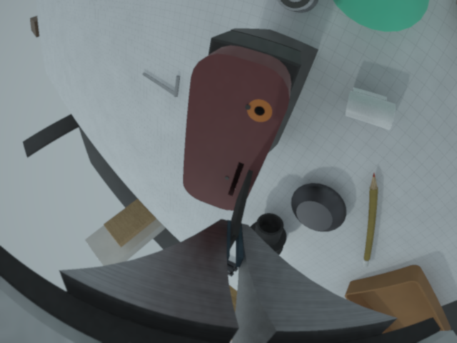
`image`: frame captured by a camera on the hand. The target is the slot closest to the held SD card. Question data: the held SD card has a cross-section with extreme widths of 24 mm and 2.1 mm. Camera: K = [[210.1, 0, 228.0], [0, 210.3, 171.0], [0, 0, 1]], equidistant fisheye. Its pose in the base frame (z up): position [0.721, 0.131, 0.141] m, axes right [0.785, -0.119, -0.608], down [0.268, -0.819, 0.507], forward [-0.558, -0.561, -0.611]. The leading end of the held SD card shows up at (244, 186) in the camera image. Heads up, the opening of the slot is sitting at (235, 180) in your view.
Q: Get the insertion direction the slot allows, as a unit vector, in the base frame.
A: [-0.34, 0.14, -0.93]

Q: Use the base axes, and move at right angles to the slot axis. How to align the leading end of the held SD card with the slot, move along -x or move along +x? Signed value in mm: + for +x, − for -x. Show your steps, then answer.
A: Move right ≈ -4.8 mm, along [0.87, -0.34, -0.36]
Move farther from the camera ≈ -1.4 mm, along [-0.37, -0.93, -0.01]
x: -4.8 × 0.87 + -1.4 × -0.37 = -3.7 mm
=> -3.7

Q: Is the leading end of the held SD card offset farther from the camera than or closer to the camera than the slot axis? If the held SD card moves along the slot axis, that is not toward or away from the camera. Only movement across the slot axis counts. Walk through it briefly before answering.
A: Leading end at (244, 186), slot at (235, 180)
Gap along the axis ≈ 0.5 mm
Pushed straight in, it lands at (244, 185)
Its miss has a component of 1.9 px farther from the camera
Scale that way ≈ 1.38 px/mm
Offset = 1.9 / 1.38 = 1.4 mm
=> Farther

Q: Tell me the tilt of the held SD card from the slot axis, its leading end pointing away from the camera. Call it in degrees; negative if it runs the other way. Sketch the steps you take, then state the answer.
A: If it were straight, the held SD card would be seen about 50° from end-on
It's seen about 50° from end-on
Its tail end leans 50 - 50 = 0°
=> 0

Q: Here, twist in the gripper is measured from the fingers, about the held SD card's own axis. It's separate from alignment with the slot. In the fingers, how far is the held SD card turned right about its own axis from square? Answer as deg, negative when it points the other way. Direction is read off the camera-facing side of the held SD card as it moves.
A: 0

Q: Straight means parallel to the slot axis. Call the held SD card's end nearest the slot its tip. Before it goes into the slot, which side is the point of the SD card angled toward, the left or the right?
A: It's angled toward the left.

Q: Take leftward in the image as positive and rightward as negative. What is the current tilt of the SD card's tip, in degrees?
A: 3°

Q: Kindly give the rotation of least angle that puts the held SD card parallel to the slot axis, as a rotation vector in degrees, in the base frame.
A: [-1, -3, 0]

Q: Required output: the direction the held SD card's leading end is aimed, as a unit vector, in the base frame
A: [-0.39, 0.16, -0.91]

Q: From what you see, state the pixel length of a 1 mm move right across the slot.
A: 2.1

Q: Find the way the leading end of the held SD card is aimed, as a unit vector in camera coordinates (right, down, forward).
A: [0.23, -0.70, 0.68]

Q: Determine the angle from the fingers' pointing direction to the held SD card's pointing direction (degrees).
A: 30 degrees

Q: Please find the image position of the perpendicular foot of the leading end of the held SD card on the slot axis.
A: (235, 181)

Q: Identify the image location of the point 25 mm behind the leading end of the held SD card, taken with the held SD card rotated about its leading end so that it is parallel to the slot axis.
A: (229, 231)

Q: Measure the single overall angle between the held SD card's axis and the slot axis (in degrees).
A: 3 degrees
